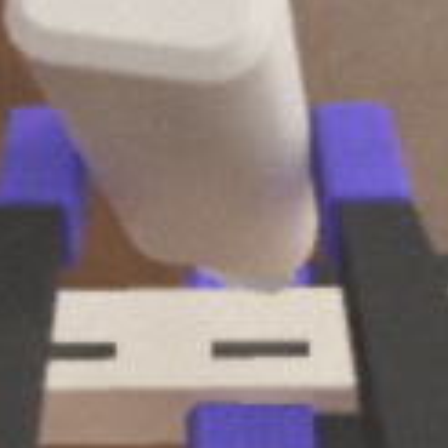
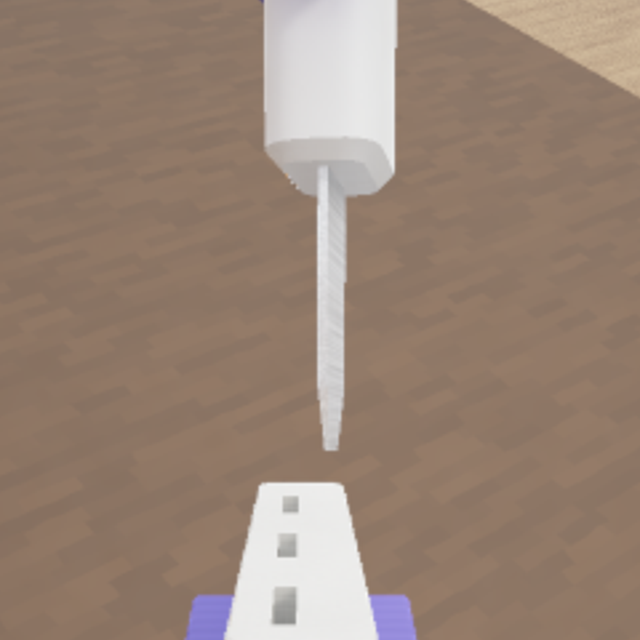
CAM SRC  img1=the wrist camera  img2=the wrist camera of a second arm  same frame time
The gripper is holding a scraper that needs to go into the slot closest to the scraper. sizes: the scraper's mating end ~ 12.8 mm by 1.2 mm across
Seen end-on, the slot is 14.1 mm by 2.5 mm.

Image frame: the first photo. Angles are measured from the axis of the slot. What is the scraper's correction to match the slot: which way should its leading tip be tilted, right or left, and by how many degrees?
Left, 7 degrees
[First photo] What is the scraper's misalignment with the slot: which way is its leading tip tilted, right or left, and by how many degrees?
Right, 7 degrees
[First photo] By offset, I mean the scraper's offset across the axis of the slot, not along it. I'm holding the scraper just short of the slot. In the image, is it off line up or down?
up
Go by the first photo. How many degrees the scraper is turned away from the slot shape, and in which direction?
12° clockwise
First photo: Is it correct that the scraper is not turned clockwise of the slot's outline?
No
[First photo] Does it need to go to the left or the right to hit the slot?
right
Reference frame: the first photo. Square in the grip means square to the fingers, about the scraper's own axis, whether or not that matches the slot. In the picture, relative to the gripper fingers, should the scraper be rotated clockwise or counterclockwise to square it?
It should be rotated counterclockwise.
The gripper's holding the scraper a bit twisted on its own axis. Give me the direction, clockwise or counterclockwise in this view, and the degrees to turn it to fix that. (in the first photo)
Counterclockwise, 12°
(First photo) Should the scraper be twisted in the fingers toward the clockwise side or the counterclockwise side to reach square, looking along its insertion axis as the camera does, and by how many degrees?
the counterclockwise side, 12 degrees
